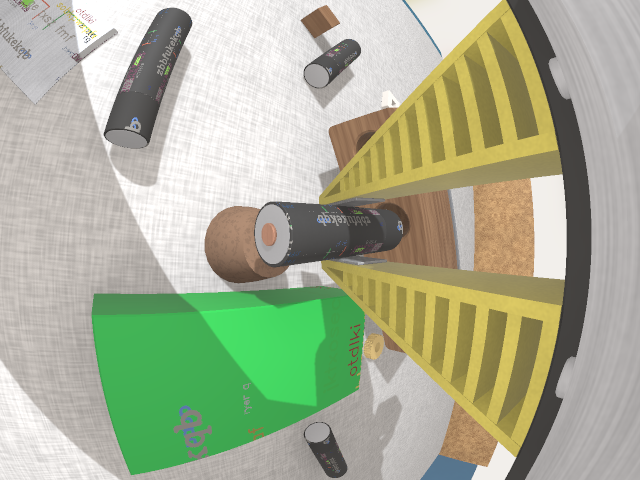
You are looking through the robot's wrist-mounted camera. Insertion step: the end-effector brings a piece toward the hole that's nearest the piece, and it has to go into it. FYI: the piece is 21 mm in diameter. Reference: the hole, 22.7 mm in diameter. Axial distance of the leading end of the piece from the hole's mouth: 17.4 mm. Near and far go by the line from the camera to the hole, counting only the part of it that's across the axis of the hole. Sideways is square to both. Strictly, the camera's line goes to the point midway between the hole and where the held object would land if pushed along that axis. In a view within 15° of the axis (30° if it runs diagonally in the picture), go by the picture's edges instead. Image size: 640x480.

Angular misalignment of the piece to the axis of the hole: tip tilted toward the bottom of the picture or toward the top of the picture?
down
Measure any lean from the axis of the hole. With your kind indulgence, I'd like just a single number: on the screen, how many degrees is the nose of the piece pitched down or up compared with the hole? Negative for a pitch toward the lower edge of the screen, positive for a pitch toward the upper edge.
-19°
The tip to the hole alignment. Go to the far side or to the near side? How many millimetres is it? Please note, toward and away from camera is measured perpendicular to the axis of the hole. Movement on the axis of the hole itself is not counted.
far side, 6.4 mm
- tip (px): (385, 230)
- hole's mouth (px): (390, 222)
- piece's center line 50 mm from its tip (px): (315, 232)
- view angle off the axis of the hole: 34 degrees
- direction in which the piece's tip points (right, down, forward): [0.70, -0.04, 0.71]
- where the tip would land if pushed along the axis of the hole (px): (398, 218)
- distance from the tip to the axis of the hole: 6.5 mm
